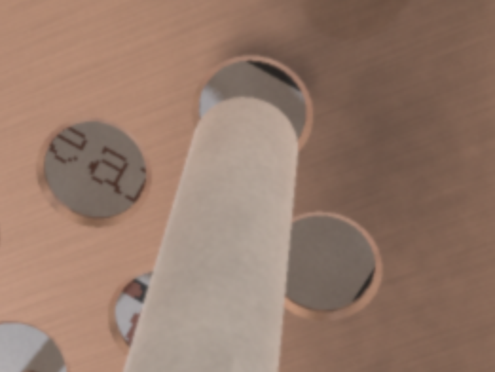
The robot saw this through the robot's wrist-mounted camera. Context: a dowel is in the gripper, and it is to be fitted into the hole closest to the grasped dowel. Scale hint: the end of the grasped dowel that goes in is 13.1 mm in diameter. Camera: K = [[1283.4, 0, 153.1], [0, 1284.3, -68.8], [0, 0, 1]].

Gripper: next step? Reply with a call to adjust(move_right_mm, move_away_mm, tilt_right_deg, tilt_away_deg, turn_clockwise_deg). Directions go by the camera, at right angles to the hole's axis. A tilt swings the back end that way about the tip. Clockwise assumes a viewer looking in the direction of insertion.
adjust(0.0, 0.3, 0, 0, 0)
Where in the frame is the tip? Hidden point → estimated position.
(245, 146)
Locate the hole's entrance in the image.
(252, 113)
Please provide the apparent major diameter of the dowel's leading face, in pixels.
105 px
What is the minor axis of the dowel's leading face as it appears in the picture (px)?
96 px
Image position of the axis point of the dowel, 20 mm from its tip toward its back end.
(231, 216)
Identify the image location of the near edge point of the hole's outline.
(261, 63)
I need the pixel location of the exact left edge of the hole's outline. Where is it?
(199, 102)
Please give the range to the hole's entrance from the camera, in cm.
17.5 cm
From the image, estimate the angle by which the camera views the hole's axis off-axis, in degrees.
21°
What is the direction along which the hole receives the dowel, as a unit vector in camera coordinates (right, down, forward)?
[0.14, -0.22, 0.96]
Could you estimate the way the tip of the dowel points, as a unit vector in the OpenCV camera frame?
[0.14, -0.23, 0.96]
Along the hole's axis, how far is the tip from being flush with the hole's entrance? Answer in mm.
12 mm
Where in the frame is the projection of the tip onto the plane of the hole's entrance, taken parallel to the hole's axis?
(252, 111)
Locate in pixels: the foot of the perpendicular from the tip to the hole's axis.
(245, 148)
